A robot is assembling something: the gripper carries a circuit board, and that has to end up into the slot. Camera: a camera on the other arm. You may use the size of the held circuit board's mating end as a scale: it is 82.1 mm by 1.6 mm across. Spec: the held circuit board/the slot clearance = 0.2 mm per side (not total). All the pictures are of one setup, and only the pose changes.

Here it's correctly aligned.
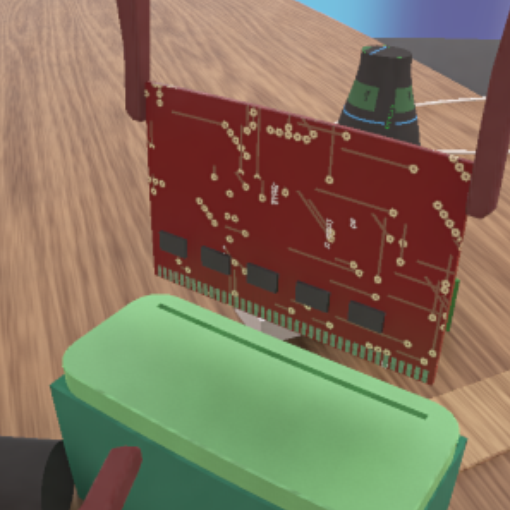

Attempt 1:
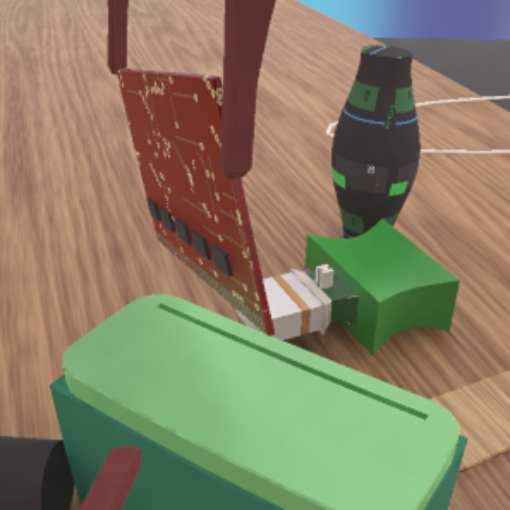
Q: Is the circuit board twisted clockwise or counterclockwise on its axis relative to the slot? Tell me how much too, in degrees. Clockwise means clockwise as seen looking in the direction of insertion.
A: Clockwise, 30 degrees
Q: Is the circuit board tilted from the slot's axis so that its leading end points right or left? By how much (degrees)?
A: Right, 12 degrees
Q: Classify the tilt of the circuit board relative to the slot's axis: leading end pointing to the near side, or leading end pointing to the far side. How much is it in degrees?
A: Near side, 9 degrees
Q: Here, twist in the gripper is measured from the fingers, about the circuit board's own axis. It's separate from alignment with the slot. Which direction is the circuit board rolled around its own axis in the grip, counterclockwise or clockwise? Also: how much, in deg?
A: Counterclockwise, 1 degree
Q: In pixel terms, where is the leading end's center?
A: [205, 278]
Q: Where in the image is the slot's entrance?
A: [280, 357]
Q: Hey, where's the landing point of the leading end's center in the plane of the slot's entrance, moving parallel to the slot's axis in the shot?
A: [206, 325]
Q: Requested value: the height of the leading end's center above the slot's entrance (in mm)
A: 15 mm

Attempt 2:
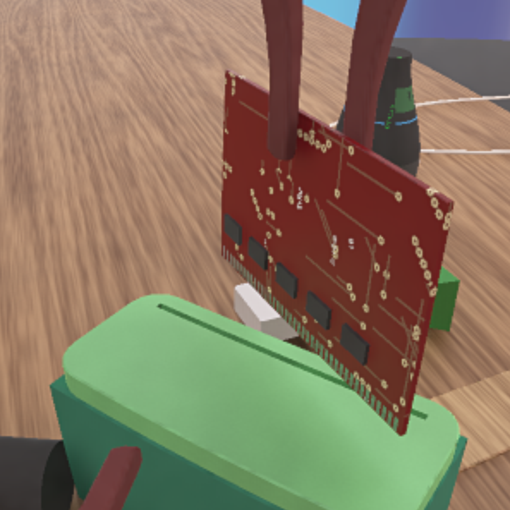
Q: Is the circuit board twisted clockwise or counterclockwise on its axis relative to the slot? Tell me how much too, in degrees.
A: Clockwise, 27 degrees
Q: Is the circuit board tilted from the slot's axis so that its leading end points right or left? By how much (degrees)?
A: Left, 1 degree
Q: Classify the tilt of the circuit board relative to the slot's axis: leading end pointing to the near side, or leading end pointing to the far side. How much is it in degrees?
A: 0 degrees
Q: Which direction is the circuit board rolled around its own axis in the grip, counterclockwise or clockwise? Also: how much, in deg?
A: Clockwise, 27 degrees
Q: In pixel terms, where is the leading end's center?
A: [298, 332]
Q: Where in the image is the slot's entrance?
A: [280, 357]
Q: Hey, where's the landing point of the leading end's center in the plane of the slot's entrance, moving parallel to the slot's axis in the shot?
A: [297, 364]
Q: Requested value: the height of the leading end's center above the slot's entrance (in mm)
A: 10 mm

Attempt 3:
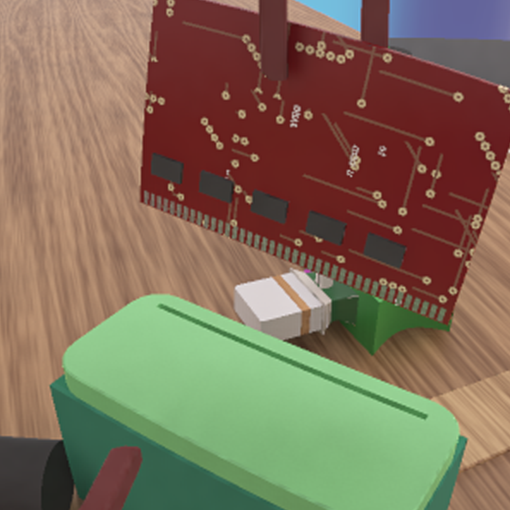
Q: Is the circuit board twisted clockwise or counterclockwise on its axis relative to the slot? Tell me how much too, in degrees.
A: Counterclockwise, 6 degrees
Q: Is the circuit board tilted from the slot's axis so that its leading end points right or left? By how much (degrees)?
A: Left, 6 degrees
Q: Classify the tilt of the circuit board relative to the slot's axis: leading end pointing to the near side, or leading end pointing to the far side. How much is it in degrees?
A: Far side, 3 degrees
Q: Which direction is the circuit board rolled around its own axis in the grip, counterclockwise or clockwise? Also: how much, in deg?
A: Clockwise, 23 degrees
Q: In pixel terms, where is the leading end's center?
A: [283, 258]
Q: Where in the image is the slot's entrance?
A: [280, 357]
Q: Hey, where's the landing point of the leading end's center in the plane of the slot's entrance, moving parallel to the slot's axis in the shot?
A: [280, 357]
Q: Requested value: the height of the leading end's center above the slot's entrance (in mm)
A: 30 mm

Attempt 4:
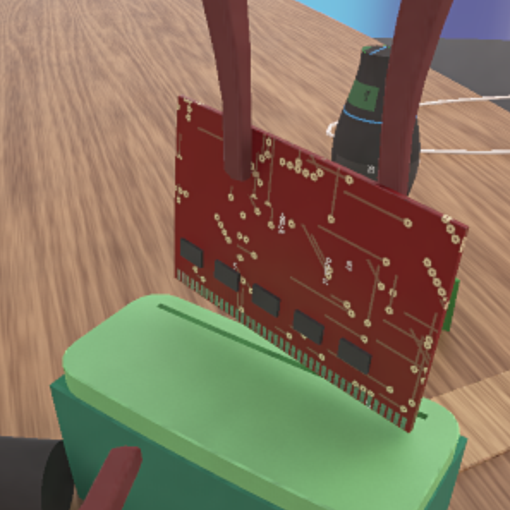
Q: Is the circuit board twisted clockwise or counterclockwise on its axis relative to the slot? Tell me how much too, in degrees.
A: Clockwise, 11 degrees
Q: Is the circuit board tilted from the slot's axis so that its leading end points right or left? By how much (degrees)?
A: Left, 3 degrees
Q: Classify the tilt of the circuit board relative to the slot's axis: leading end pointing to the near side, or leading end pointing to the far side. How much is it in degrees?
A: Far side, 2 degrees
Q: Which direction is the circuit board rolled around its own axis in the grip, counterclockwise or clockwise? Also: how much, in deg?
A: Clockwise, 11 degrees
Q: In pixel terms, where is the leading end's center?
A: [280, 347]
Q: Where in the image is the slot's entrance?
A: [280, 357]
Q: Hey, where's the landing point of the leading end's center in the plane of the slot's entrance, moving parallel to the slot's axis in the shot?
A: [279, 357]
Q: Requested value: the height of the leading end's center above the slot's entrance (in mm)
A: 3 mm

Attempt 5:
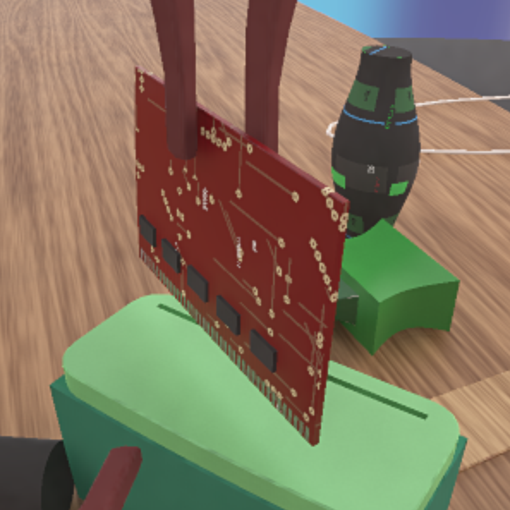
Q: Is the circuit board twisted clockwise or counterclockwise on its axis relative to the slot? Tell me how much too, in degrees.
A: Clockwise, 23 degrees
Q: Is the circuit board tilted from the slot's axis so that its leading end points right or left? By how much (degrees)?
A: Left, 2 degrees
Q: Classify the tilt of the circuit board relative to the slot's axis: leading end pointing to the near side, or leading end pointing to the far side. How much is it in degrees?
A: Far side, 1 degree
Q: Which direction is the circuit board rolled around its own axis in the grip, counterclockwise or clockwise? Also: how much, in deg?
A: Clockwise, 23 degrees
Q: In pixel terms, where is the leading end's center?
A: [213, 336]
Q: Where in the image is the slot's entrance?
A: [280, 357]
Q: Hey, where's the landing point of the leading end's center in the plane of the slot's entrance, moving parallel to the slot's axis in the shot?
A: [214, 376]
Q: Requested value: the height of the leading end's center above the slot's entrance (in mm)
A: 12 mm

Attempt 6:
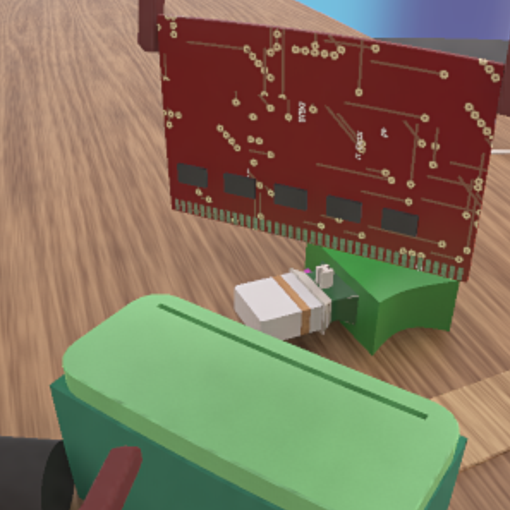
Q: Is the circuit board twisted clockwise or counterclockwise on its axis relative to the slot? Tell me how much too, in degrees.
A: Counterclockwise, 8 degrees
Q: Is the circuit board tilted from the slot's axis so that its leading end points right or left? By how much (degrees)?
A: Right, 2 degrees
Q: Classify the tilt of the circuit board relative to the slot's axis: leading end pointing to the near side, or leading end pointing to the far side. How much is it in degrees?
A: Far side, 4 degrees
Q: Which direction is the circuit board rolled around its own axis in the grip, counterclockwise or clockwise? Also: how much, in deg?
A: 0 degrees
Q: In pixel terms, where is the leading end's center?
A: [310, 242]
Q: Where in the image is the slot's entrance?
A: [280, 357]
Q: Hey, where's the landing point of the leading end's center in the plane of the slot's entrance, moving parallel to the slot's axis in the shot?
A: [304, 325]
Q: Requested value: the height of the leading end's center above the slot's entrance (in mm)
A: 26 mm

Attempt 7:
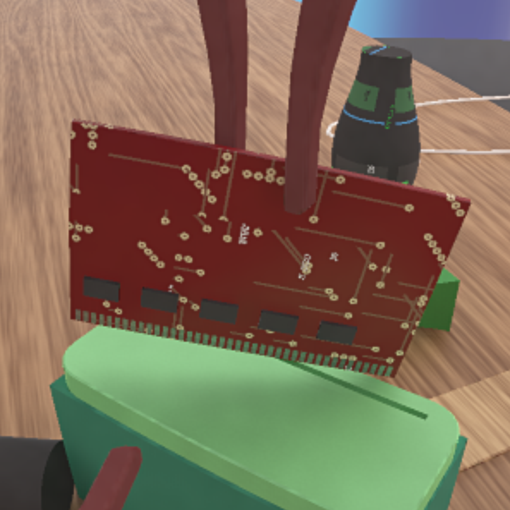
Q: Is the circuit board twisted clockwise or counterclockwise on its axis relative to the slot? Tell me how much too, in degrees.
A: Counterclockwise, 30 degrees
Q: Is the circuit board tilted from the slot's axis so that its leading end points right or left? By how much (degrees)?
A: Left, 9 degrees
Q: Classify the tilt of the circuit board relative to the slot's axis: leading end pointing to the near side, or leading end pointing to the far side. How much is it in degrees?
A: Far side, 8 degrees
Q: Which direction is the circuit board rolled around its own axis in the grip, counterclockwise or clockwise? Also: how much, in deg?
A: Counterclockwise, 29 degrees
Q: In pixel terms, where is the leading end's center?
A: [233, 348]
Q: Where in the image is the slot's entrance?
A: [280, 357]
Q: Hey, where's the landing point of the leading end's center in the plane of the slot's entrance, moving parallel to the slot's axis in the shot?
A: [233, 369]
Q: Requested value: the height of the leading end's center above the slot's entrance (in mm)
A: 7 mm
